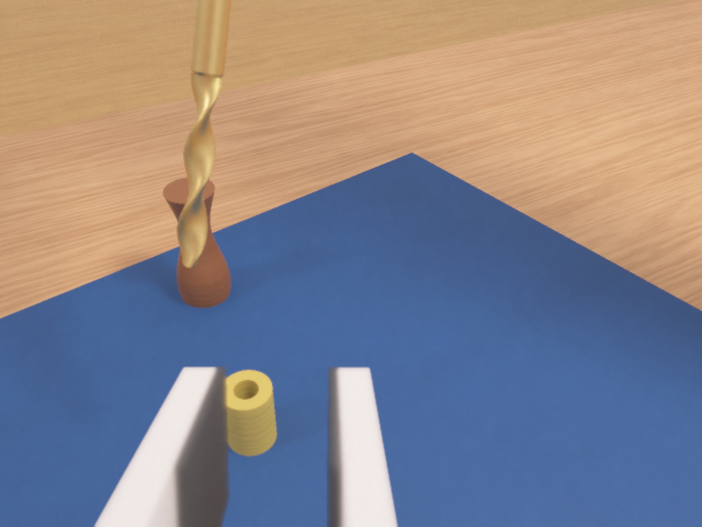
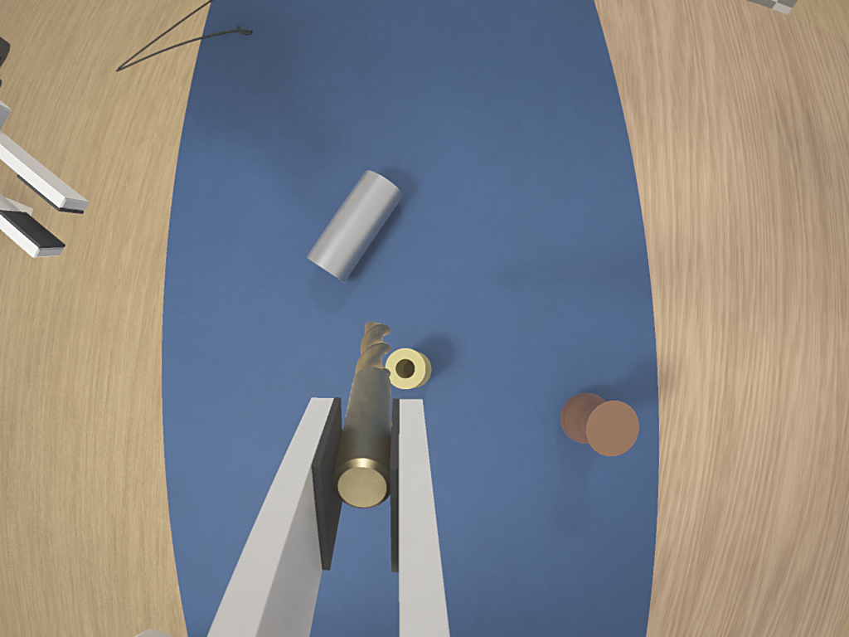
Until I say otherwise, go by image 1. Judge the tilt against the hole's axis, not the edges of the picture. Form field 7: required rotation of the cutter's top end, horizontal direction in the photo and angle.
Left, 14°
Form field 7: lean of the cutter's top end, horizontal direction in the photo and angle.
Right, 14°
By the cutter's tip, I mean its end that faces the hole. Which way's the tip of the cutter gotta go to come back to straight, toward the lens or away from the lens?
Away
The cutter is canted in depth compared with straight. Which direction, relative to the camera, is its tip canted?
Toward the camera
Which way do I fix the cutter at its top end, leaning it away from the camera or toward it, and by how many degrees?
Toward the camera, 17°
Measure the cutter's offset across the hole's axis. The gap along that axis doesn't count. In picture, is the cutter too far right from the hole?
No
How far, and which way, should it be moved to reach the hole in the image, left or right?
14.7 mm right
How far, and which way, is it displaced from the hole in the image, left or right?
14.7 mm left
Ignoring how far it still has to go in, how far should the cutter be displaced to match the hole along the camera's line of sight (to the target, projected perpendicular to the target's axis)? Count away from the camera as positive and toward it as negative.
+5.2 mm
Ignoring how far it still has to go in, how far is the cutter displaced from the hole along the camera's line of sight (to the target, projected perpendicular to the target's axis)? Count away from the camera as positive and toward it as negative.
-5.2 mm
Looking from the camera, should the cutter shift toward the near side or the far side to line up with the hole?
Far side
